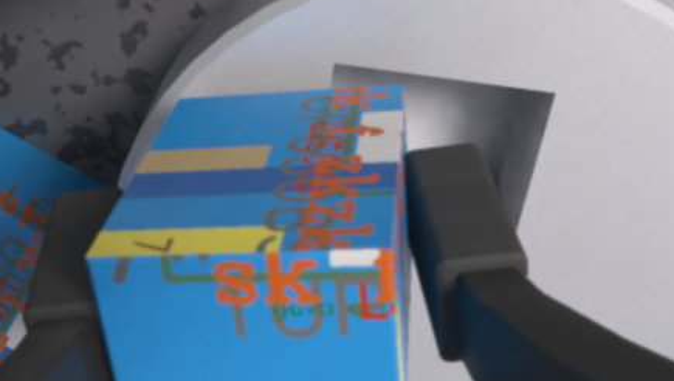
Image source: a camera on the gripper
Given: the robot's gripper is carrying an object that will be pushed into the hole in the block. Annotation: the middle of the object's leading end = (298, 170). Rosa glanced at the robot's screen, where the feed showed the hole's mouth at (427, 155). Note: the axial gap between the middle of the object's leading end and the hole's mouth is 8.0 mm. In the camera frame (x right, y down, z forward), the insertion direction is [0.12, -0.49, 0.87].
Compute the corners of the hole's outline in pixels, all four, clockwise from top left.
(334, 63), (555, 92), (513, 242), (309, 213)
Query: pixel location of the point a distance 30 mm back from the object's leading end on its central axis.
(261, 303)
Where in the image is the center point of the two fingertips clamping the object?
(268, 213)
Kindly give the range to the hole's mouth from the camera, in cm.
13.2 cm
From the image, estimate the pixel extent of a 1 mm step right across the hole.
7.9
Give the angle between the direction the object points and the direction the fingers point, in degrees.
11.2 degrees
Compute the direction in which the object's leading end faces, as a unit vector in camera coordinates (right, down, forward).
[0.18, -0.48, 0.86]
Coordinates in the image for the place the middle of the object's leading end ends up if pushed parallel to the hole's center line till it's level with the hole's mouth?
(301, 142)
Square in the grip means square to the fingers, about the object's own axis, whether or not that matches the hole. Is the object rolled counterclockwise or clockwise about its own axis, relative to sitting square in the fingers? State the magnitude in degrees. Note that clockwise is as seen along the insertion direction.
Clockwise, 0.4 degrees
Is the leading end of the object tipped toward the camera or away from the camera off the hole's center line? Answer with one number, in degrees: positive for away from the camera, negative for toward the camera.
+0.6
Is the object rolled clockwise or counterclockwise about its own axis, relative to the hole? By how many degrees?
Counterclockwise, 13.6 degrees
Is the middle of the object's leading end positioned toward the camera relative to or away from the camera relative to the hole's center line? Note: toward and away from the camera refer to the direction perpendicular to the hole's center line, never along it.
Toward
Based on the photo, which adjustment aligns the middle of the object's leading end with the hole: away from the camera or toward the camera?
Away
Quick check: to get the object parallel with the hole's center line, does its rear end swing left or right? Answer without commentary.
Right
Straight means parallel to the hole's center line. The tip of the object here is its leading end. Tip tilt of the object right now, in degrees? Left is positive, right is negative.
-3.8°
